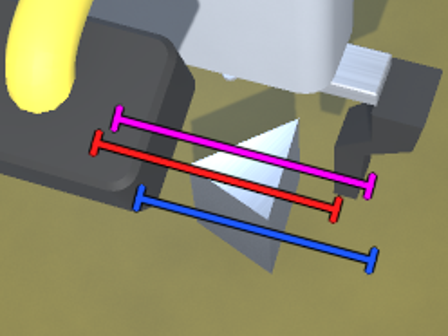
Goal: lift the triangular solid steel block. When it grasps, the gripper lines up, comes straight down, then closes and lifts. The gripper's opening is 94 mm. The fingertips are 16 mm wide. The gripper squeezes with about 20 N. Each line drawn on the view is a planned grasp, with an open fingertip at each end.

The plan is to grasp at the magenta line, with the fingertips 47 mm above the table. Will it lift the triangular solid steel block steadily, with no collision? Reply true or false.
false
